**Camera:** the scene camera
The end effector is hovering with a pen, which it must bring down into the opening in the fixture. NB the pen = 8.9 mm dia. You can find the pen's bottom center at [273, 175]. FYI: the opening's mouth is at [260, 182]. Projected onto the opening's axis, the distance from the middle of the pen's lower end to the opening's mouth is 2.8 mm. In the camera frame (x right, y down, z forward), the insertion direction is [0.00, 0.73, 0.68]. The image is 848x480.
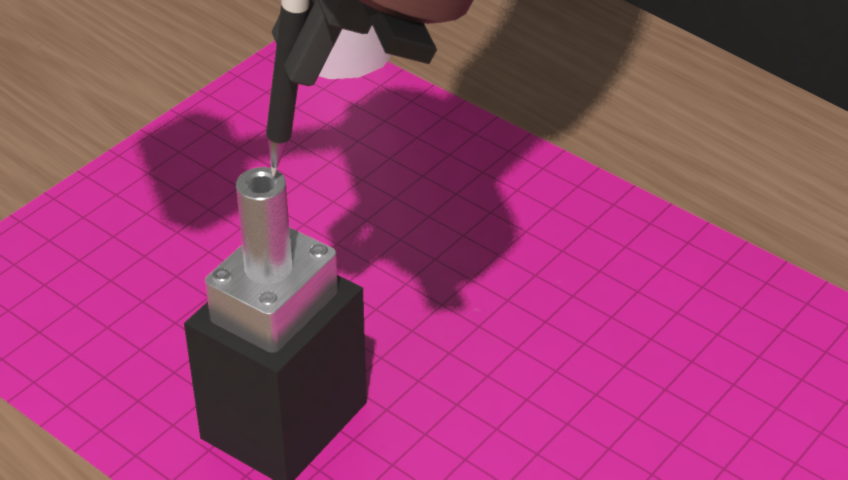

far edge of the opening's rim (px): [260, 173]
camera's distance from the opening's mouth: 56.6 cm
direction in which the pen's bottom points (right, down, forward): [-0.16, 0.66, 0.73]
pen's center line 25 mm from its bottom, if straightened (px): [268, 119]
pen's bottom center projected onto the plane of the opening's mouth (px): [273, 181]
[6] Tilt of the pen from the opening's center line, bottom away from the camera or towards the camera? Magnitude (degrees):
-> 6° away
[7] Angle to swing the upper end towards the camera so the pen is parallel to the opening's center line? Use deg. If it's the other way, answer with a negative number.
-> -6
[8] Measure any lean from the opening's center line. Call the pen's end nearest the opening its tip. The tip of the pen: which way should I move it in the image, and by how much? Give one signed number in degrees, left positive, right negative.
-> -8°
